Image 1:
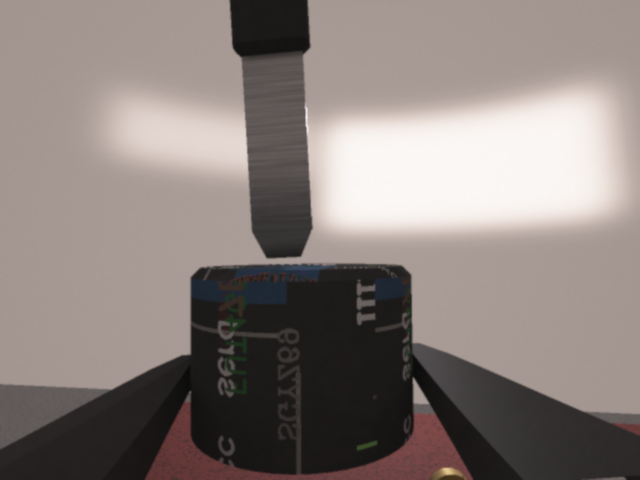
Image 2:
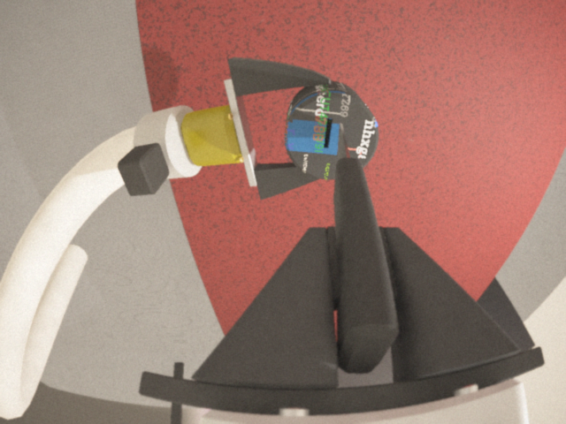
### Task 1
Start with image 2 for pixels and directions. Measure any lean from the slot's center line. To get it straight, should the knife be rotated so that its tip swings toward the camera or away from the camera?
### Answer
Toward the camera
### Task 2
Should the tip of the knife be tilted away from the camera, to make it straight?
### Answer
No
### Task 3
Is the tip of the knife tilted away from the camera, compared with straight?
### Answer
Yes
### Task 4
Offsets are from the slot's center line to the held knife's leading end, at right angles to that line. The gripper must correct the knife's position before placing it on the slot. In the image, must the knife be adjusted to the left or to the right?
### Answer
To the left
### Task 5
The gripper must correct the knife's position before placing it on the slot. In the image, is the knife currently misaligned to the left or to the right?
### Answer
To the right
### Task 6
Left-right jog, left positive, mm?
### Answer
6.6 mm
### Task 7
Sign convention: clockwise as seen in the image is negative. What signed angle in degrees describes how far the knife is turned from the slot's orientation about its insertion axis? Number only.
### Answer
4
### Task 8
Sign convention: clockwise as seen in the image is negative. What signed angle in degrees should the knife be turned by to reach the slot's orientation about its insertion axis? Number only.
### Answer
-4
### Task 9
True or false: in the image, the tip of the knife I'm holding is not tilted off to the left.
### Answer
True
